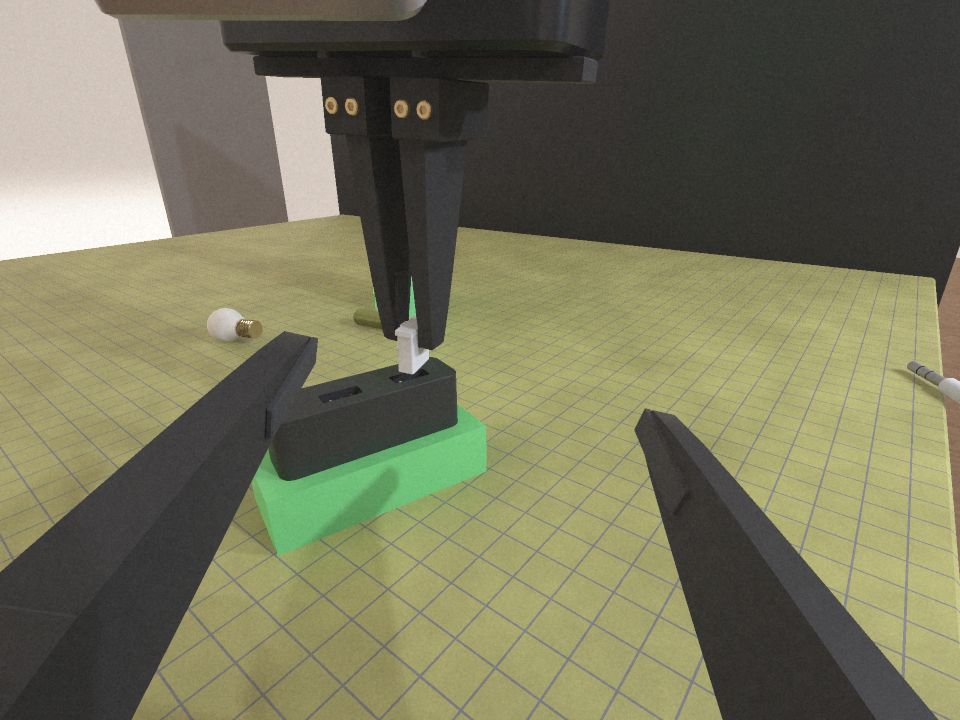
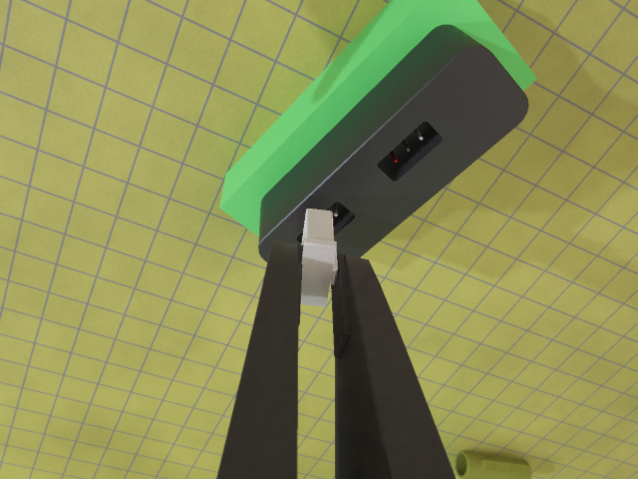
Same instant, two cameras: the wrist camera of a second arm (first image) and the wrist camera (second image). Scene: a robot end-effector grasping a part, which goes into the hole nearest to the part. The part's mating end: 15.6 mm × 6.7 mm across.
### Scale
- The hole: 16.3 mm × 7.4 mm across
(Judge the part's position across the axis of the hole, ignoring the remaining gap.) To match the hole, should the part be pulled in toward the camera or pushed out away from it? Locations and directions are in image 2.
Pushed out

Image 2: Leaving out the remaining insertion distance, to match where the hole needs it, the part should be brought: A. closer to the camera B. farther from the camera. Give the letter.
B

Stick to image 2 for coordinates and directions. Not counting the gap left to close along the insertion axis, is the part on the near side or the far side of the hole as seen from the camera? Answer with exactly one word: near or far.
near

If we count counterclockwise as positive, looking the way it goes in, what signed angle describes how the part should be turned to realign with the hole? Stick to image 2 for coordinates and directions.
-36.8°

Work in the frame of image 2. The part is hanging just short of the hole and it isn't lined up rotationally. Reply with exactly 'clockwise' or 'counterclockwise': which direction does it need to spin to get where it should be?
clockwise

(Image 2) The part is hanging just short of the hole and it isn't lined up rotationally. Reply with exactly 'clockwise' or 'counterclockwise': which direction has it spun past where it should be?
counterclockwise

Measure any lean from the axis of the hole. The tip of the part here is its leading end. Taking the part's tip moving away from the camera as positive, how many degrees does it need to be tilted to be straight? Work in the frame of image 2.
-3.5°

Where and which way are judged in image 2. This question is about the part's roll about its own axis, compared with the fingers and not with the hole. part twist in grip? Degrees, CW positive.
-6.7°

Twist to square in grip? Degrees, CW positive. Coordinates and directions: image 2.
+6.7°

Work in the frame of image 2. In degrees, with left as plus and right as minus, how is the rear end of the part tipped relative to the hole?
+3.3°

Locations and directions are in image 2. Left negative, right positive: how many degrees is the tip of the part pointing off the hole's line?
3.3°

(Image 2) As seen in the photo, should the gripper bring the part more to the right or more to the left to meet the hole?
It should bring it more to the right.
